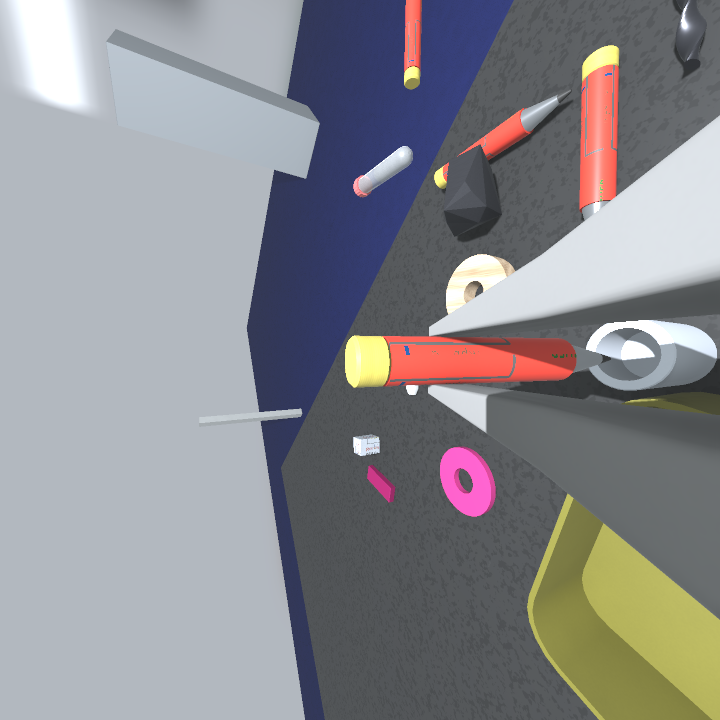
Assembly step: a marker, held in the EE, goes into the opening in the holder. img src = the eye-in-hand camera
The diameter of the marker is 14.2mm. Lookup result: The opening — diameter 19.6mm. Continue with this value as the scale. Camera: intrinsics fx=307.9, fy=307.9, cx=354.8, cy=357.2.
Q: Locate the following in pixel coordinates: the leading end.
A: (609, 358)

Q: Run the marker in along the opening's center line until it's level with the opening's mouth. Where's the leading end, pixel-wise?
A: (621, 358)

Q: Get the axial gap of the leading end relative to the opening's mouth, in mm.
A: 10

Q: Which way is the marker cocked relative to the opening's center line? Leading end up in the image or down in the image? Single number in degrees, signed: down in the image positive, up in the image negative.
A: 0

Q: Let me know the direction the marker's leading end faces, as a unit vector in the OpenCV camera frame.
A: [0.96, -0.01, 0.27]

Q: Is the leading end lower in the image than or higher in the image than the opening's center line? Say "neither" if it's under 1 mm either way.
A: Lower

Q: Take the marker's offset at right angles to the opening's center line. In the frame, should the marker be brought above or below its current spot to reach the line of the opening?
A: Above

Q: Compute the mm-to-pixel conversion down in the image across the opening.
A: 2.7

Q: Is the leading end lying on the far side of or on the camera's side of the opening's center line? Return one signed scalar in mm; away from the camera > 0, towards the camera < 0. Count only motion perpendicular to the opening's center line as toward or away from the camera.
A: +1

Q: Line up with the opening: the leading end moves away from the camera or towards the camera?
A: Towards

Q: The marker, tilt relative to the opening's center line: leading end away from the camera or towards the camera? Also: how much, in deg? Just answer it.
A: 12° towards

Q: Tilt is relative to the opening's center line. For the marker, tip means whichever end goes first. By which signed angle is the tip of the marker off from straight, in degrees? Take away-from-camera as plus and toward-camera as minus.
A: -12°

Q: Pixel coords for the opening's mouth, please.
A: (625, 354)
